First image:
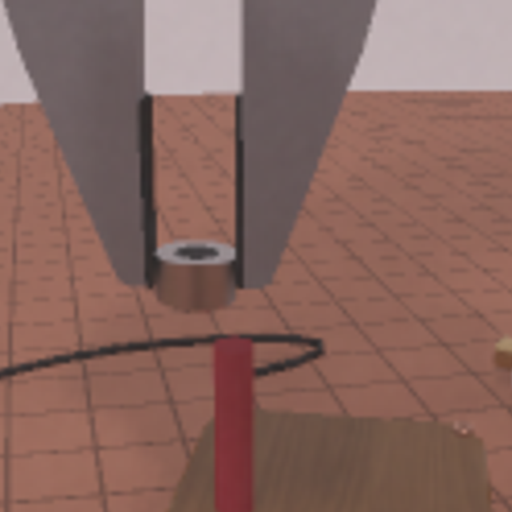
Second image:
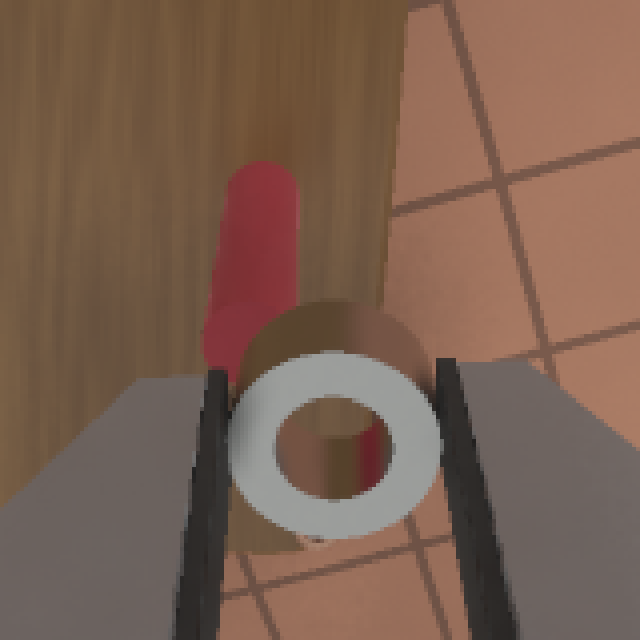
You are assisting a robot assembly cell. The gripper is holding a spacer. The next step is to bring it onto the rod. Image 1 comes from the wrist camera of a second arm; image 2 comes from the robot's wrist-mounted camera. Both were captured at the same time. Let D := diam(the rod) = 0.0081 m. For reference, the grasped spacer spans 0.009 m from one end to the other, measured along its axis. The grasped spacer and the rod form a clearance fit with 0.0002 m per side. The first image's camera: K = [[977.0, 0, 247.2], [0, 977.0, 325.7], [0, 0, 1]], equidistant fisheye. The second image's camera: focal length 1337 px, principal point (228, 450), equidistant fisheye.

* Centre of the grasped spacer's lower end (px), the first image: (196, 297)
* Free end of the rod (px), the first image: (233, 345)
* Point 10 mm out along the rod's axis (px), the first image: (233, 297)
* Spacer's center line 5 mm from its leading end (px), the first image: (196, 273)
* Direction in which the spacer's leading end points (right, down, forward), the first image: [-0.03, 0.93, 0.37]
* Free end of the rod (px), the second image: (249, 344)
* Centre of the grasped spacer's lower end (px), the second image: (335, 389)
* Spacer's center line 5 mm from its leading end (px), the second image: (334, 421)
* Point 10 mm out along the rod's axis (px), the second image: (243, 400)
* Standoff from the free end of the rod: 9.9 mm
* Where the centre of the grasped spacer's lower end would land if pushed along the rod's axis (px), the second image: (333, 334)
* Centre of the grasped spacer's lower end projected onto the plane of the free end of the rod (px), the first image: (197, 345)
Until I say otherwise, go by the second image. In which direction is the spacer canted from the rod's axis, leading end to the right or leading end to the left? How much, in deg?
Right, 2°
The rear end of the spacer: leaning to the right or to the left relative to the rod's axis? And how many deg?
Left, 2°
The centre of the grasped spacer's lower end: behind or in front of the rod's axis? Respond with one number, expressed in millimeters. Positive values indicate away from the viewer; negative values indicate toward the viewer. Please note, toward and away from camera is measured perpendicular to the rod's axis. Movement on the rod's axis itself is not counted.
-1.2
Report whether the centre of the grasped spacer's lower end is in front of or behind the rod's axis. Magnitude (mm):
In front, 1.2 mm
